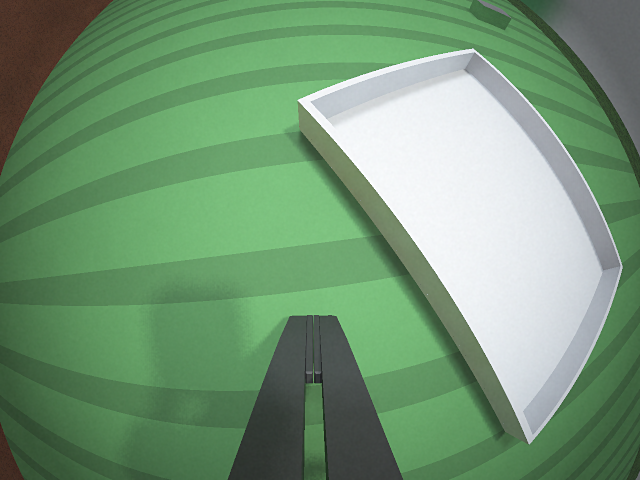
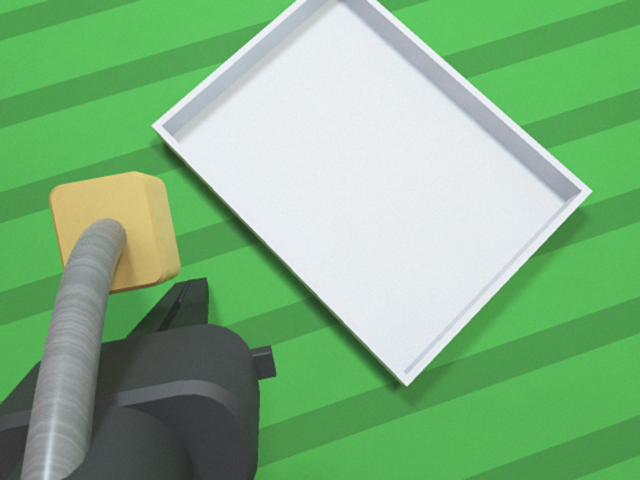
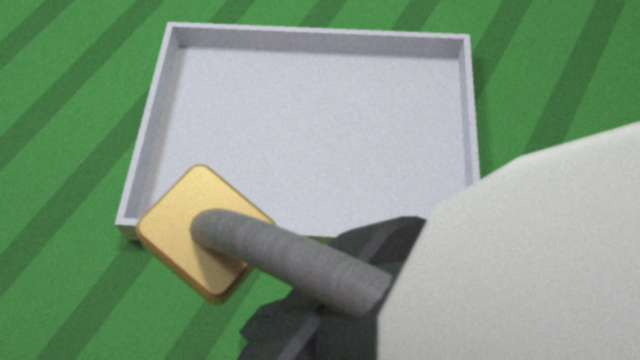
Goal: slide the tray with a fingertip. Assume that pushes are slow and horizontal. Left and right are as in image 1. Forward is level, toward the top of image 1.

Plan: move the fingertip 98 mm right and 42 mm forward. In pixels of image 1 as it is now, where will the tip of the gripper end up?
(504, 220)

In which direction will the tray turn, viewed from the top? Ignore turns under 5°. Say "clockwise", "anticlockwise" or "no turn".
no turn
